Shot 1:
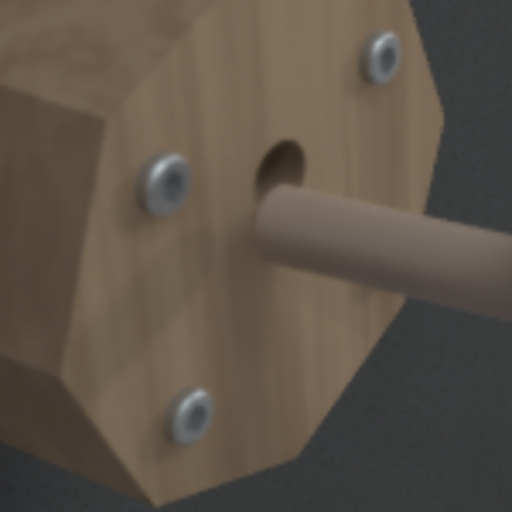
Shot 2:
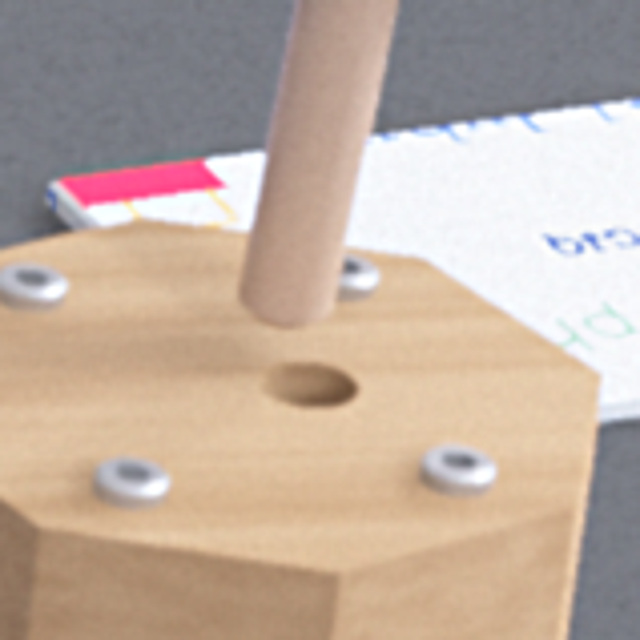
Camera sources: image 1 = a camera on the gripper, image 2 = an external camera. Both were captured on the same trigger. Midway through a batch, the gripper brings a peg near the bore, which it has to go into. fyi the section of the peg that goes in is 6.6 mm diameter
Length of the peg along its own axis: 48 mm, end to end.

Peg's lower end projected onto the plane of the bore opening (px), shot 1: (238, 212)
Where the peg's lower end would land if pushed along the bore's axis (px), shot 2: (277, 348)
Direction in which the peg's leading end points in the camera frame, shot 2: [-0.09, 0.82, 0.57]
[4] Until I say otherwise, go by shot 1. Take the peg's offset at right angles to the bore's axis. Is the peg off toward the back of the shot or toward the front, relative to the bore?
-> Toward the front
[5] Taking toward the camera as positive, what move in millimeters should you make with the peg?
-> -4 mm
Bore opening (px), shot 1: (280, 178)
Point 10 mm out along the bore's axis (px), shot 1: (378, 211)
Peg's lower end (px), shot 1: (265, 221)
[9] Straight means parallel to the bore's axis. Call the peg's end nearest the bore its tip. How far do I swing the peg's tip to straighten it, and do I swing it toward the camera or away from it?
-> 2°, away from the camera
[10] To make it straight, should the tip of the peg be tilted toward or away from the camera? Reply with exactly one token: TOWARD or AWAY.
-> AWAY
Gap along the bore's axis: 3 mm
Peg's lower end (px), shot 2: (281, 313)
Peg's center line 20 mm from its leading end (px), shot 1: (485, 272)
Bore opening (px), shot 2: (308, 385)
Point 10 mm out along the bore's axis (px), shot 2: (324, 252)
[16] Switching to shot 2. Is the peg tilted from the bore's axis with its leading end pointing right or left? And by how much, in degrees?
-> Left, 4 degrees
